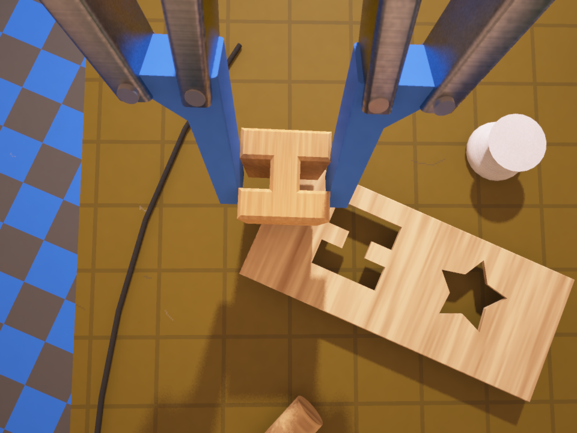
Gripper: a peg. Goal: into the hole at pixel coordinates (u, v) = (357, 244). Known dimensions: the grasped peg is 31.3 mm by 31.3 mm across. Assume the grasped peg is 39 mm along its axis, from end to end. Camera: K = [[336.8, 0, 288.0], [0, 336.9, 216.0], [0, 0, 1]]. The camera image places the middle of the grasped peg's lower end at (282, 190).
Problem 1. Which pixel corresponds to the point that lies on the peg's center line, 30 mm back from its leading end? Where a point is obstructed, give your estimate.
(284, 178)
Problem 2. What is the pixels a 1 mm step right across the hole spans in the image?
2.1
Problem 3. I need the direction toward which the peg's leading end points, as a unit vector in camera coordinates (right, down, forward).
[-0.04, 0.06, 1.00]
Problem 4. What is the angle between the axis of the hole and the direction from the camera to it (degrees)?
13°
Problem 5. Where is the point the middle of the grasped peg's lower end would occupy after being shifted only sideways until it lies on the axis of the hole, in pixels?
(360, 245)
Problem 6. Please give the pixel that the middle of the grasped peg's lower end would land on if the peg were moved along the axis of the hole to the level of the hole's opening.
(282, 192)
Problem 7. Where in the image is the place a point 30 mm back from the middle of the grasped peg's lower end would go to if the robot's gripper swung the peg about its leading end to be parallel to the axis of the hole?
(283, 178)
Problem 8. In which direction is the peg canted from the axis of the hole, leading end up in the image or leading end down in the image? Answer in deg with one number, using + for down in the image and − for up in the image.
0
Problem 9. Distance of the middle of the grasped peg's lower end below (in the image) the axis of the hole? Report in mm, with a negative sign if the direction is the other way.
-24.8
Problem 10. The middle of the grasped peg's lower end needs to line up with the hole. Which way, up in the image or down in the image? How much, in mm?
down, 24.8 mm
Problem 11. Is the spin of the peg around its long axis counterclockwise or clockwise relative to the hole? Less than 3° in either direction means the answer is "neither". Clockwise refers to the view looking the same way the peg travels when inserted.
counterclockwise
